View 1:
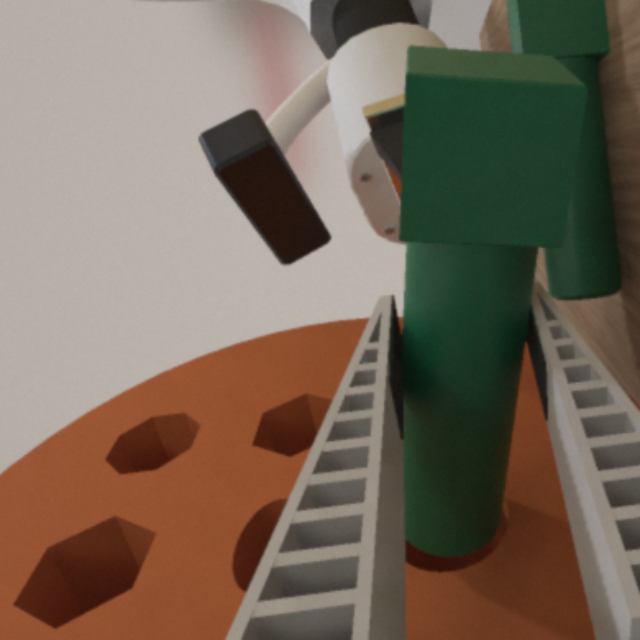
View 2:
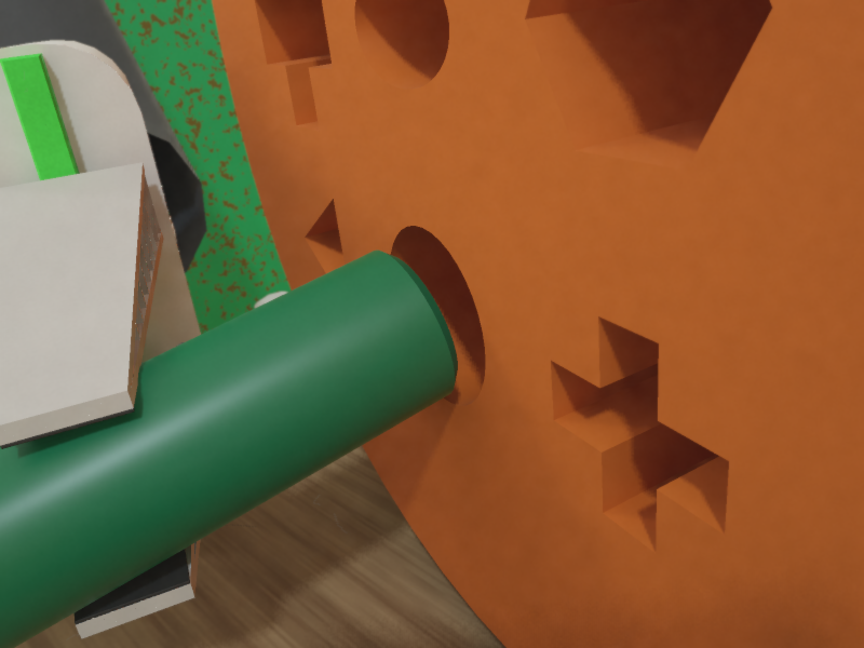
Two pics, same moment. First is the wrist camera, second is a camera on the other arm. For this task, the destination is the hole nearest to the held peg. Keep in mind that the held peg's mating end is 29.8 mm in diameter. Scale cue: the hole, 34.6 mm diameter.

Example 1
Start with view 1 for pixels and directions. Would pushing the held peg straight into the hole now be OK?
No. Tilt the held peg's back end 10° left, pivoting on its tip. Then slide it straight in.
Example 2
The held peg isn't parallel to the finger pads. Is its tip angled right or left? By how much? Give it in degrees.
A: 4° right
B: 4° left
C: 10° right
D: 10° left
D
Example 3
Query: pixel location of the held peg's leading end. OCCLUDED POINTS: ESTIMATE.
(447, 516)
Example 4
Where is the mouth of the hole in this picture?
(448, 518)
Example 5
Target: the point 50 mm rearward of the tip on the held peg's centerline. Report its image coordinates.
(461, 369)
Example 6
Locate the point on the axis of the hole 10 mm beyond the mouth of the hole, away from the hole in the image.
(444, 492)
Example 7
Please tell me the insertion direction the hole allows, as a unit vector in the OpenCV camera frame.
[0.09, 0.90, 0.43]
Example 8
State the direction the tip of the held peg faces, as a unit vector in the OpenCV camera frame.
[-0.08, 0.90, 0.42]
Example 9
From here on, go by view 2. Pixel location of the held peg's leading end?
(418, 319)
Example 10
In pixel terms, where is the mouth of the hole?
(433, 317)
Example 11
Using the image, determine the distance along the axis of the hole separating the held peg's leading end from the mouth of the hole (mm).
2 mm
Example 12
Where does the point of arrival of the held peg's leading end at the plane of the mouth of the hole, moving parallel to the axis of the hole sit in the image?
(429, 315)
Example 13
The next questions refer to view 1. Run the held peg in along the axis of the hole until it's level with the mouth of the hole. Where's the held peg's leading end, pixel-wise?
(448, 522)
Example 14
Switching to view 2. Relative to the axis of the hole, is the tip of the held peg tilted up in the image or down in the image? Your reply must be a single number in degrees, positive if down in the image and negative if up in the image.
-9
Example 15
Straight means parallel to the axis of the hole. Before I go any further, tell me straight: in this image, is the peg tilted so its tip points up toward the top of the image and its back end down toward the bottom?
Yes
